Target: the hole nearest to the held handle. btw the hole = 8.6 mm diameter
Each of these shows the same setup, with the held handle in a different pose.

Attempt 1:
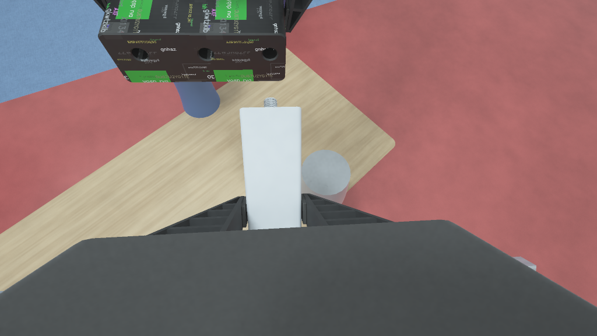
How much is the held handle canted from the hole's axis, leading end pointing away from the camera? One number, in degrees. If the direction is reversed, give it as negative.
0

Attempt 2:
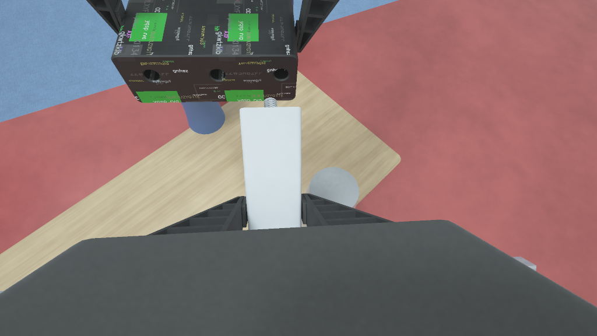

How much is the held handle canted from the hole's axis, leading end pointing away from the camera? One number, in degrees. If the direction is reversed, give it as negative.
-2

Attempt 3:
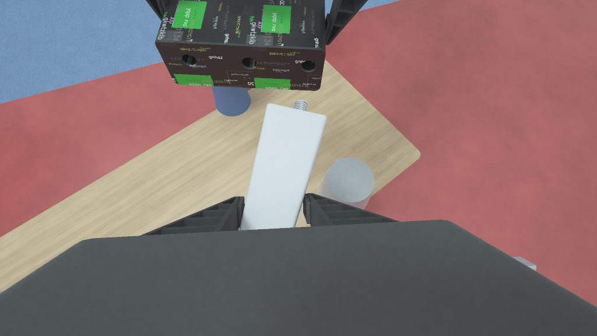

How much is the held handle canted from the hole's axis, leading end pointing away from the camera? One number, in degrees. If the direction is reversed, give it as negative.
0
